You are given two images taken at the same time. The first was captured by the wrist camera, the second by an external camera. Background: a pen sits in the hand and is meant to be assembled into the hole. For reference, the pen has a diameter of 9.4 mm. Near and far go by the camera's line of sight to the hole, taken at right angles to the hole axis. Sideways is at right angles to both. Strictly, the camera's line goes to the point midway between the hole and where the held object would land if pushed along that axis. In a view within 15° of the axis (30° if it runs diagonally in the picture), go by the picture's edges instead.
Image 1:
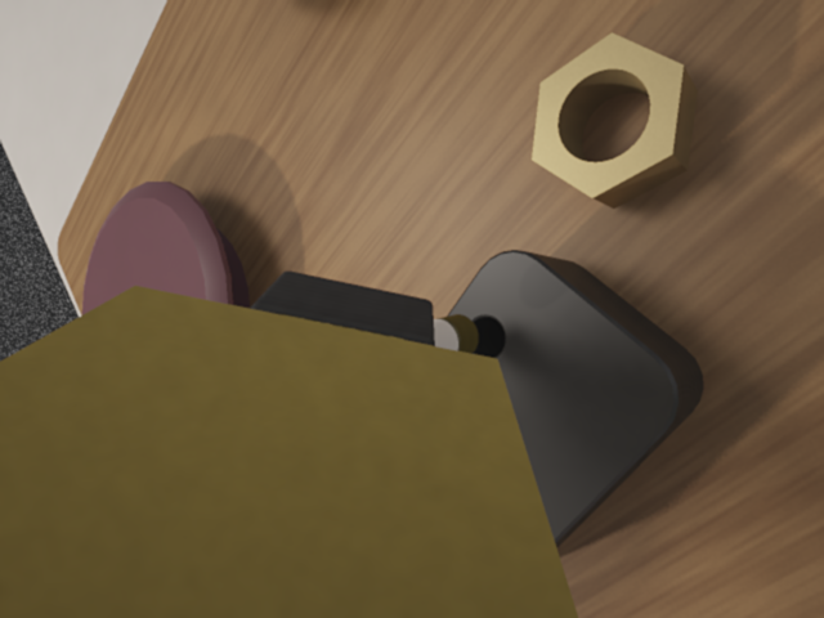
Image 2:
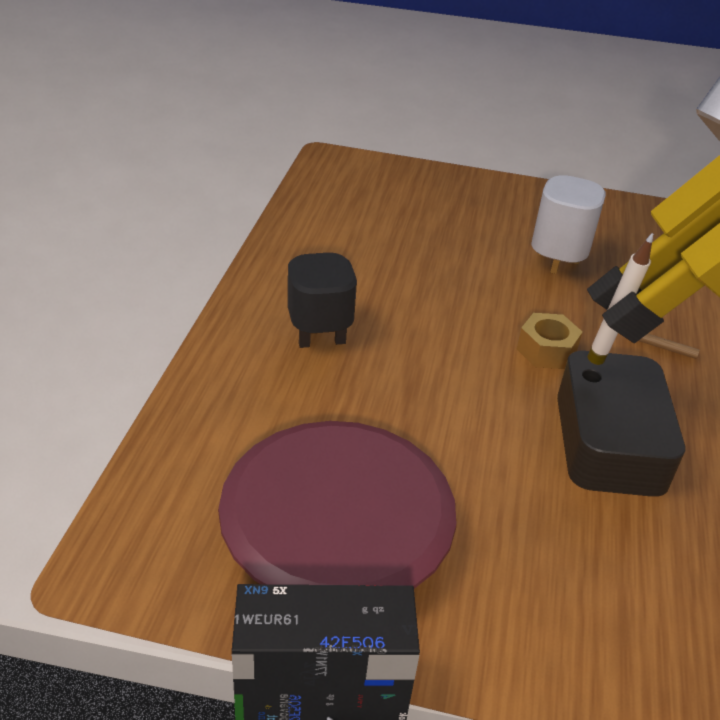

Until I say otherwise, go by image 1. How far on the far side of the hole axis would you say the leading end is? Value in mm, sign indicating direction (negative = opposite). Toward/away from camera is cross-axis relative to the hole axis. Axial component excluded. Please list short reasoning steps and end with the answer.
Image 1: leading end at (462, 335), hole at (485, 337)
Image 2: leading end at (595, 359), hole at (592, 375)
Let g be the gap along the axis, d the offset away from image 1's camera, and s the offset downward in image 1
s ≈ -1.0 mm
In image 1 it looks 4.9 mm out along the axis: 0.48 g + 0.88 d + 0.01 s = 4.9
In image 2 it looks 8.9 mm out along the axis: 0.79 g - 0.55 d - 0.29 s = 8.9
Solving: g = 10.7 mm, d = -0.3 mm
Answer: -0.3

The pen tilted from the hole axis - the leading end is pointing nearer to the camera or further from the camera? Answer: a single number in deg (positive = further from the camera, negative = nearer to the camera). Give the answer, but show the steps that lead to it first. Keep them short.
If it were straight, the pen would be seen about 31° from end-on
It's seen about 35° from end-on
Its back end leans 35 - 31 = 4° further from the camera, so its leading end points nearer to the camera
Answer: -4

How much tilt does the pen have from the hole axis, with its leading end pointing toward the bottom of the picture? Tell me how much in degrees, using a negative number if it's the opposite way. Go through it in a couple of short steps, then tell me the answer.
Leading end at (462, 335)
10 mm back along its center line: (435, 342)
If it were straight, that would be at (437, 336)
The difference has a component of 6.2 px toward the bottom of the picture
At about 4.91 px/mm, that's 6.2 / 4.91 = 1.3 mm
Its back end leans asin(1.3 / 10) = 7° that way, so its leading end points toward the top of the picture
Answer: -7

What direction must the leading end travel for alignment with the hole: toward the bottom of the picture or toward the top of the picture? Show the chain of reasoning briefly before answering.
Leading end at (462, 335), hole at (485, 337)
Gap along the axis ≈ 10.7 mm
Pushed straight in, it lands at (486, 333)
Its miss has a component of 4.2 px toward the top of the picture
Scale that way ≈ 4.3 px/mm
Offset = 4.2 / 4.3 = 1.0 mm
Answer: down
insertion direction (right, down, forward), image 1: [0.59, 0.01, 0.81]
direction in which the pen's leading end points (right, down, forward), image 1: [0.62, -0.12, 0.78]
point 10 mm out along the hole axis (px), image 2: (596, 361)
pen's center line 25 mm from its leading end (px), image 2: (610, 327)
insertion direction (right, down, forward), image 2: [-0.06, 0.76, 0.64]
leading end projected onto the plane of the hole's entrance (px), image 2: (590, 374)
